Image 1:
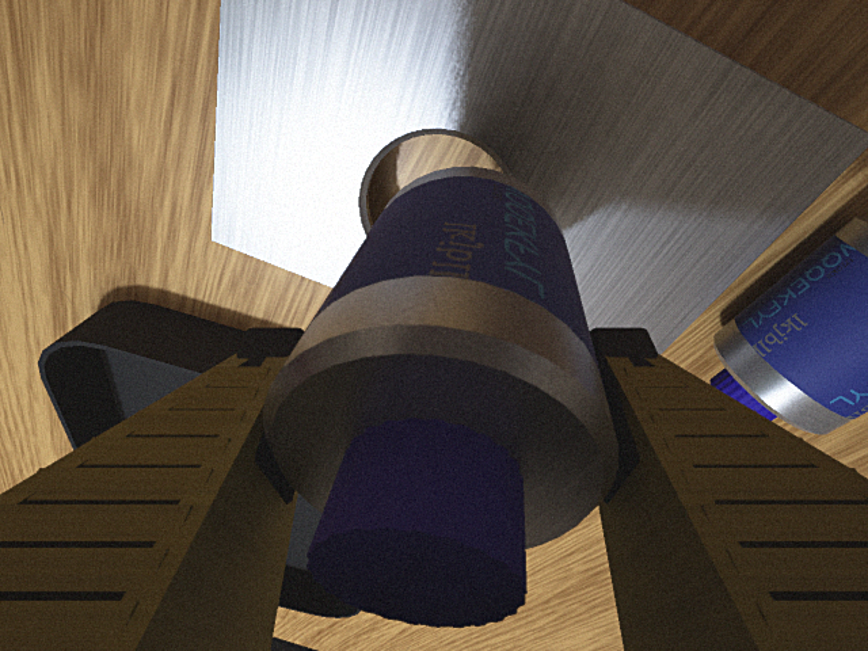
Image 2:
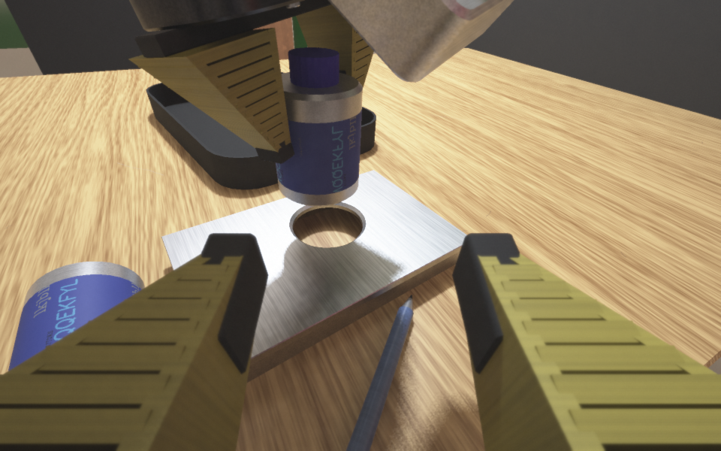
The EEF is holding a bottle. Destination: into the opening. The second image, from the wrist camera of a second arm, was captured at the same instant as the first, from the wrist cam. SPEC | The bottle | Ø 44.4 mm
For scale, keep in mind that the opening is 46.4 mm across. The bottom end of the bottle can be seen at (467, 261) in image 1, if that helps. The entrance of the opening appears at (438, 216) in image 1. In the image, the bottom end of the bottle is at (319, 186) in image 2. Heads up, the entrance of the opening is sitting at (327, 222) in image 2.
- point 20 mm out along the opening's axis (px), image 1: (428, 245)
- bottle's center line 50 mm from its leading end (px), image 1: (438, 437)
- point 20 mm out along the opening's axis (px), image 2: (327, 196)
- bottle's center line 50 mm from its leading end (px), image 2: (315, 95)
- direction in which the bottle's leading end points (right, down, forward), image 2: [-0.04, 0.79, 0.62]
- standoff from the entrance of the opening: 34.6 mm
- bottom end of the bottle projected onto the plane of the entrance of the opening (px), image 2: (321, 233)
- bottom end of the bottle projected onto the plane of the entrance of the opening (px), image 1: (476, 206)

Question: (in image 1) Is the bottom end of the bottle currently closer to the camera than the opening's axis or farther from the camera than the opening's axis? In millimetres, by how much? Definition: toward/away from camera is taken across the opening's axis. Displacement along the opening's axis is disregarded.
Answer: closer, 6.1 mm

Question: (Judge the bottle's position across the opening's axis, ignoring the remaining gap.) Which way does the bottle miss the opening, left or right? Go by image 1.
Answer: right

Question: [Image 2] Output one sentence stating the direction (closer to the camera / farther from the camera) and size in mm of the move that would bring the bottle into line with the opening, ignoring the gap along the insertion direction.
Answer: Move it 11.3 mm farther from the camera.

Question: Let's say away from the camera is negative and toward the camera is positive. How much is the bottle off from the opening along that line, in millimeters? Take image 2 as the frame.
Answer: +11.3 mm
